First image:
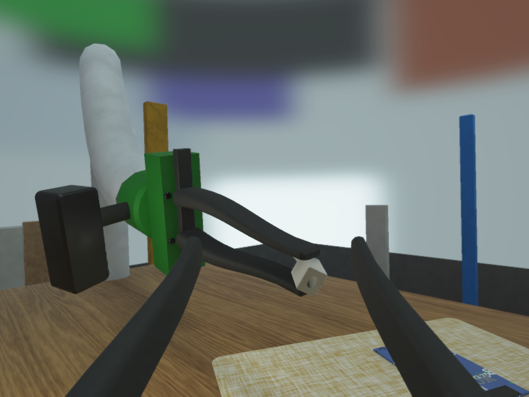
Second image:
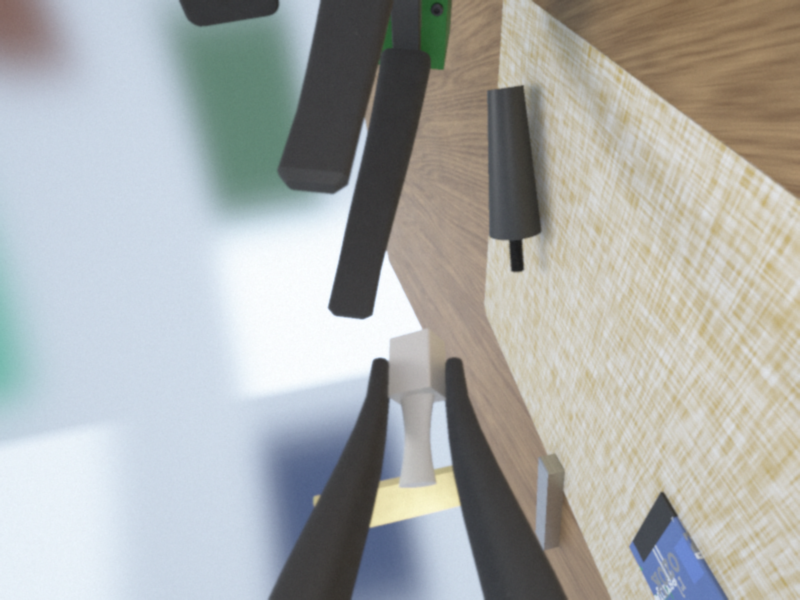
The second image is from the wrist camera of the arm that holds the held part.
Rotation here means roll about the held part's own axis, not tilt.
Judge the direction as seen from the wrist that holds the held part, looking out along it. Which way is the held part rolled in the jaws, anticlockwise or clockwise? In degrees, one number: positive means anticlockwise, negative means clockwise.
+28.8
